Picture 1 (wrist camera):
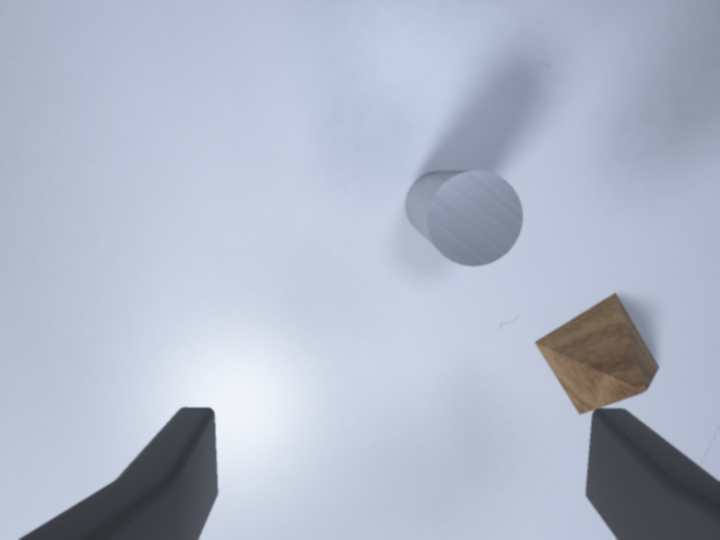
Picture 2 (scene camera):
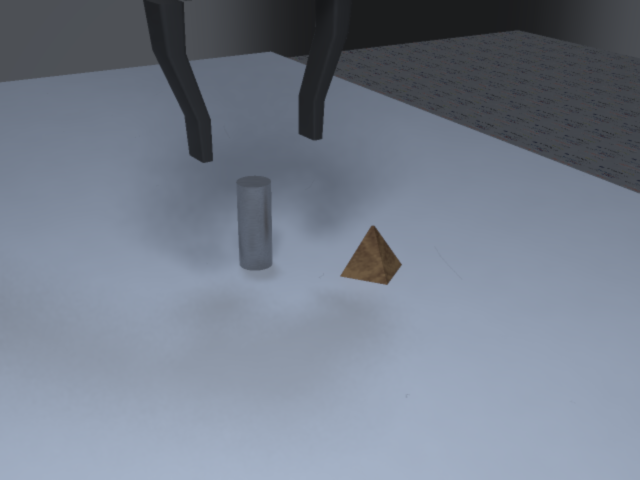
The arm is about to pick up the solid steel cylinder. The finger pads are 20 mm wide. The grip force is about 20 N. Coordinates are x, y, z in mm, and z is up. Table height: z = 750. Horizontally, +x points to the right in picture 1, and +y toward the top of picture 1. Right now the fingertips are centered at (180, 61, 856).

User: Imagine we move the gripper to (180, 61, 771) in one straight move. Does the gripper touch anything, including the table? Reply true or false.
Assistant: false
